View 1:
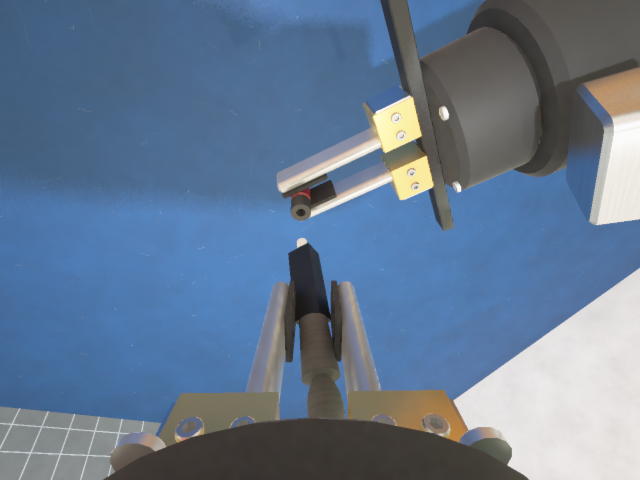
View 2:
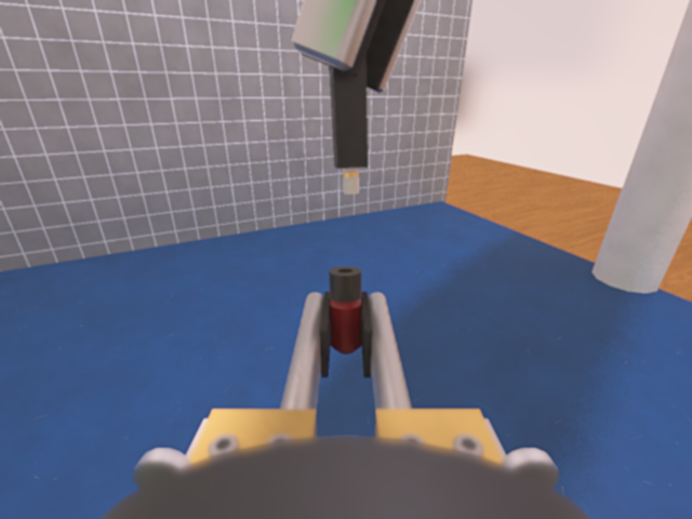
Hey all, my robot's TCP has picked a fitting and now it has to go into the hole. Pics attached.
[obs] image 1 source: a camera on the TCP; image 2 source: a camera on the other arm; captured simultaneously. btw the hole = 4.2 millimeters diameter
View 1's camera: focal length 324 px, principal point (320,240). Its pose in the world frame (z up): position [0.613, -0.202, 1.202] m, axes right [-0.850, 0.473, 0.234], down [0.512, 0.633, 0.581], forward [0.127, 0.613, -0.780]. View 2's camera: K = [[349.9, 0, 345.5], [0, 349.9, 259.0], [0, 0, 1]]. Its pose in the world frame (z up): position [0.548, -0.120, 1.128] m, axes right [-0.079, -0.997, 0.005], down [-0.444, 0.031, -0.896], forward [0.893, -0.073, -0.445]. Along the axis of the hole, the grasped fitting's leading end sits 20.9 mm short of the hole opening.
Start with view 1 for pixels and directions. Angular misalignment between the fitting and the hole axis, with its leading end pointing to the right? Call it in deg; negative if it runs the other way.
-4

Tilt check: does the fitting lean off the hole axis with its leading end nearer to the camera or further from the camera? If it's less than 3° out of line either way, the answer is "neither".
neither

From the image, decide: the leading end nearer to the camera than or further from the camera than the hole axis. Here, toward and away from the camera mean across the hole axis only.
Nearer

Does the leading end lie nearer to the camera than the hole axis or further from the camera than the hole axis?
Nearer

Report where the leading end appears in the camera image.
(301,241)

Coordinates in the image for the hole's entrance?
(300,212)

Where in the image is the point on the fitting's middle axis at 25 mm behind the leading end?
(309,292)

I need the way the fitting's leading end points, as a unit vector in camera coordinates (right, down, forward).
[-0.14, -0.67, 0.73]

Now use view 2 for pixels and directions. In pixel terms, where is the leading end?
(351,193)

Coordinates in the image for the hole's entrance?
(345,270)

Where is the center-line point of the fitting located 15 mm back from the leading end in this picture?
(349,130)

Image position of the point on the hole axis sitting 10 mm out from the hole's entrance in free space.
(344,234)

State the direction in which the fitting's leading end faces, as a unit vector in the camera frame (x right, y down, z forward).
[0.04, 0.94, 0.33]

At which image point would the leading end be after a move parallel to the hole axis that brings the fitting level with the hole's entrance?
(352,271)

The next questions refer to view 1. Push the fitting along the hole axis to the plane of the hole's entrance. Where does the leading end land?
(300,209)
